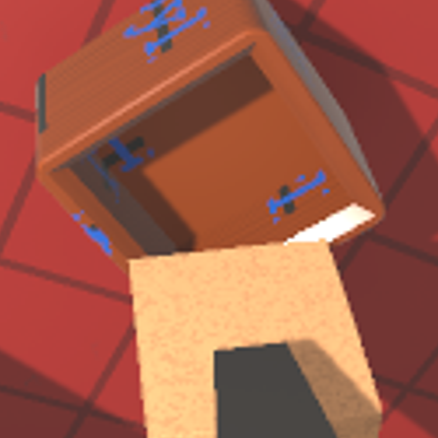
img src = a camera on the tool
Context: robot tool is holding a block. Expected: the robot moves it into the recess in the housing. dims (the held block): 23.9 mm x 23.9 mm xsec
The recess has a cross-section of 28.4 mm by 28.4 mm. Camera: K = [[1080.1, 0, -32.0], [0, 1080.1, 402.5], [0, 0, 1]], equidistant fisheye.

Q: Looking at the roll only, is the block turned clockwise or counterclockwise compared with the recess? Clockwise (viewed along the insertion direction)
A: clockwise
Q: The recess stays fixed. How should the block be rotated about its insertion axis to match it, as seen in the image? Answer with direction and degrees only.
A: counterclockwise 30 degrees
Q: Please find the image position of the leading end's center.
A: [229, 320]
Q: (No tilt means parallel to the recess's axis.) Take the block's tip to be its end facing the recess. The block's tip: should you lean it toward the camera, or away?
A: away
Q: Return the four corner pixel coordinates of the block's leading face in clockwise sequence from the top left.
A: [128, 259], [325, 237], [316, 374], [142, 393]
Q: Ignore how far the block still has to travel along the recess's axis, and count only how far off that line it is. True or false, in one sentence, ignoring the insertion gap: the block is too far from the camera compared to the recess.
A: True, it is too far from the camera.
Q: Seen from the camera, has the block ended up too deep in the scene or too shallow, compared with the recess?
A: Too deep
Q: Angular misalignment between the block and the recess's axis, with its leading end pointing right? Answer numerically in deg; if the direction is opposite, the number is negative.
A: -1
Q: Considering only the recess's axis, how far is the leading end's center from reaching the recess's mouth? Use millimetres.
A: 16.5 mm
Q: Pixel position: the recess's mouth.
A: [217, 192]
